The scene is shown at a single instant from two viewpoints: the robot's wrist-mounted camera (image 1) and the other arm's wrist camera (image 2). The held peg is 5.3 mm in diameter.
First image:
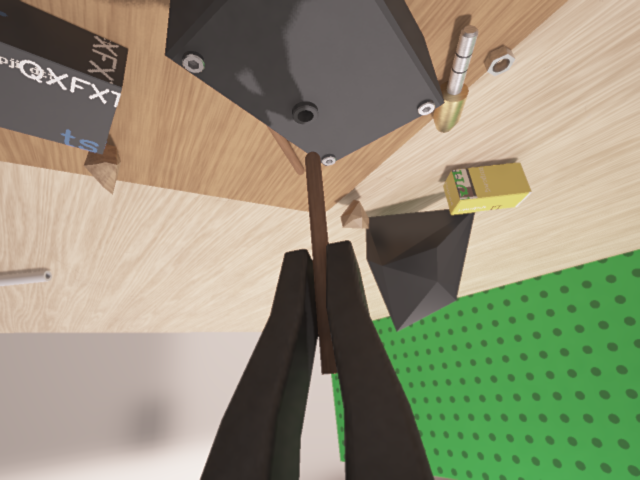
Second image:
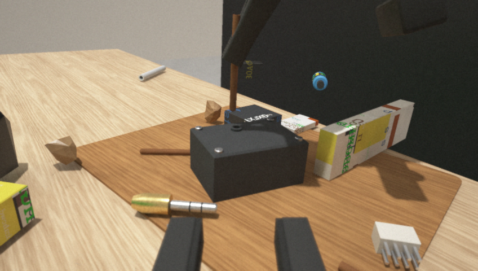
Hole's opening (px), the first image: (305, 116)
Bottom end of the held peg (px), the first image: (312, 153)
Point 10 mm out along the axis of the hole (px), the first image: (308, 140)
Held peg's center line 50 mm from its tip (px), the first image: (325, 300)
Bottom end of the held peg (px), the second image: (232, 111)
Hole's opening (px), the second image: (236, 127)
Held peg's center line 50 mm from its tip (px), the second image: (235, 43)
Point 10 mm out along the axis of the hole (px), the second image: (237, 114)
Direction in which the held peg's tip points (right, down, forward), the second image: [-0.05, 0.93, 0.36]
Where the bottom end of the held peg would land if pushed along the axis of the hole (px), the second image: (231, 126)
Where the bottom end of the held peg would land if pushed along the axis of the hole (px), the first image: (308, 123)
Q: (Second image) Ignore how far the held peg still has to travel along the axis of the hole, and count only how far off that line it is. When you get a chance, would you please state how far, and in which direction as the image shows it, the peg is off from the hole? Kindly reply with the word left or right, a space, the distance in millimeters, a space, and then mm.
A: left 3.5 mm
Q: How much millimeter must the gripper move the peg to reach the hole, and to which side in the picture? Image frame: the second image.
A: 3.5 mm to the right
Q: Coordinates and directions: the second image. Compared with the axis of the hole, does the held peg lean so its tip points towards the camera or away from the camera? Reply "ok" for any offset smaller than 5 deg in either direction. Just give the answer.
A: ok
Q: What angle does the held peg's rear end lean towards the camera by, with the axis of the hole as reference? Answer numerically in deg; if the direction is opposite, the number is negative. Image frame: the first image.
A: -0.2
